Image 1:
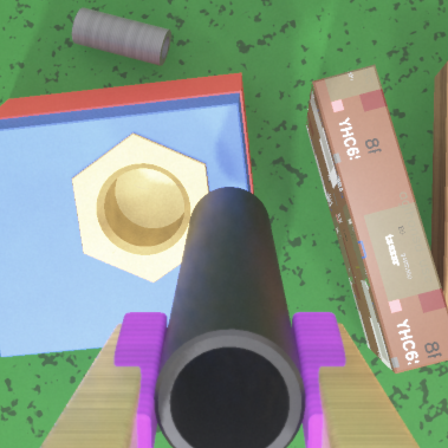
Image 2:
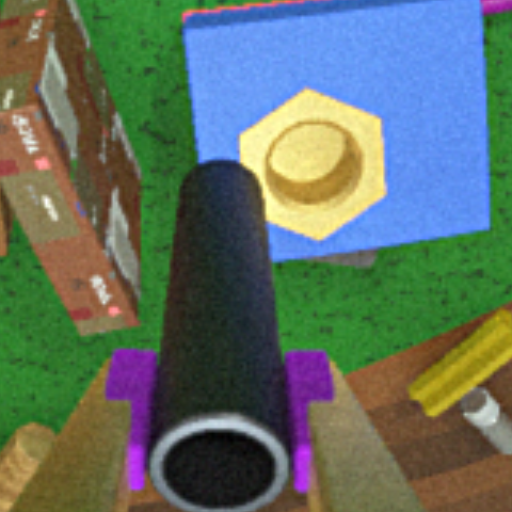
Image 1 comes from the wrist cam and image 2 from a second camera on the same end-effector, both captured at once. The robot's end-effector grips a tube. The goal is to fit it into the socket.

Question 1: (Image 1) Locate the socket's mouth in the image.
(143, 209)
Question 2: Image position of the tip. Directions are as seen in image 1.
(229, 226)
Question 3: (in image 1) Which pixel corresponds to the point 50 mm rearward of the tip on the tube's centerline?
(229, 284)
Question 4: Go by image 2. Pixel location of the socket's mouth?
(313, 167)
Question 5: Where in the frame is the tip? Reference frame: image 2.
(221, 197)
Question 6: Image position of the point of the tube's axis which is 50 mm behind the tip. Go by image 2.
(220, 296)
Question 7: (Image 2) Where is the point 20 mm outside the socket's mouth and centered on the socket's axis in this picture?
(323, 193)
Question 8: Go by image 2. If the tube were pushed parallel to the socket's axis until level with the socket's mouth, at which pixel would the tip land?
(219, 171)
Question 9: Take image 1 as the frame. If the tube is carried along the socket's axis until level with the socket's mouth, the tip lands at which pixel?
(231, 207)
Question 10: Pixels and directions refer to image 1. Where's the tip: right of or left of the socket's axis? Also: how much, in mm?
right, 25 mm
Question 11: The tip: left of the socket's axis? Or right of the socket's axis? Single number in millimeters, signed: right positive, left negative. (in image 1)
25
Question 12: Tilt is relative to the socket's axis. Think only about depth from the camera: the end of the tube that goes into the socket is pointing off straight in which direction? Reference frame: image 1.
Away from the camera
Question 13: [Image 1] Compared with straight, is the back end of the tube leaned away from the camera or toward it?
Toward the camera
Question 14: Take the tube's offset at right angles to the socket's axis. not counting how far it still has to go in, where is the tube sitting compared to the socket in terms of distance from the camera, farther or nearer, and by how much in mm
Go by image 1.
nearer, 9 mm
